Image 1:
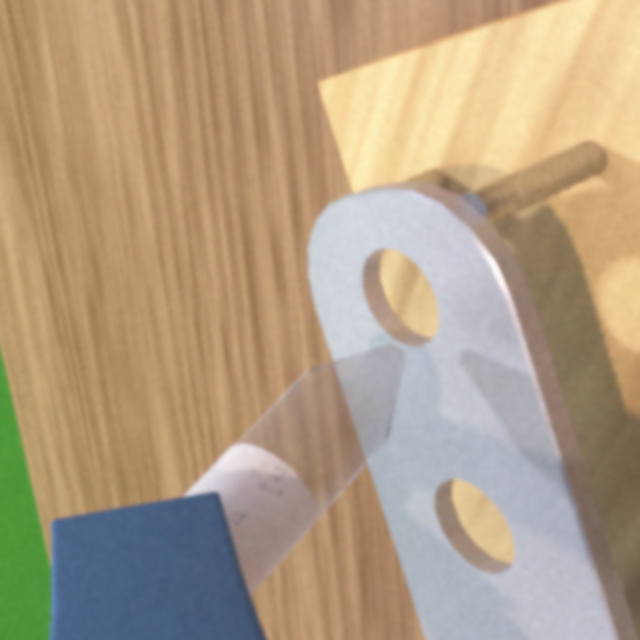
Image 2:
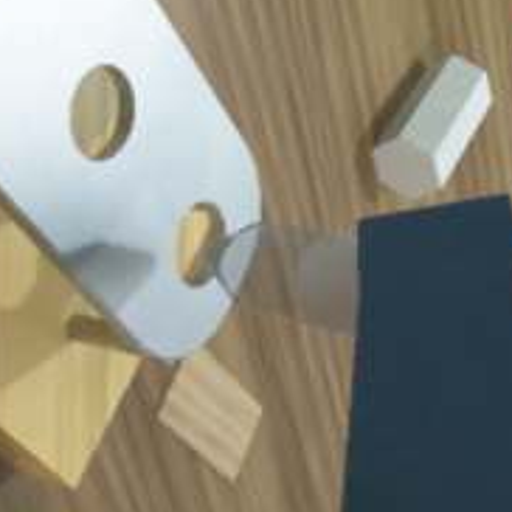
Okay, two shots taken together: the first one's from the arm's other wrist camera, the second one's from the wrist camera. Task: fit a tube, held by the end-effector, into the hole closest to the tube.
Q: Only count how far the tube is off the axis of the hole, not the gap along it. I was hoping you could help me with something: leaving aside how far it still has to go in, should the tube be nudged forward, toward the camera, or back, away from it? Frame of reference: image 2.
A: back

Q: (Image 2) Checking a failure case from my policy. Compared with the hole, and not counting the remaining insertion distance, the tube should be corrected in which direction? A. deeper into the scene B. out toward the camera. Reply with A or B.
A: A

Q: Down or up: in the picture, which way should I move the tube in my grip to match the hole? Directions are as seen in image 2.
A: up

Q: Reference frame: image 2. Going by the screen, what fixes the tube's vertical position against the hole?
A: Bring it higher

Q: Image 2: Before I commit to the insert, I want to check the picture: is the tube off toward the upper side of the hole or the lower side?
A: It's off toward the lower side in the picture.

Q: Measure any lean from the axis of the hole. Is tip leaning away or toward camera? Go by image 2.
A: away

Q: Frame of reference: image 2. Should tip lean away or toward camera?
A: toward
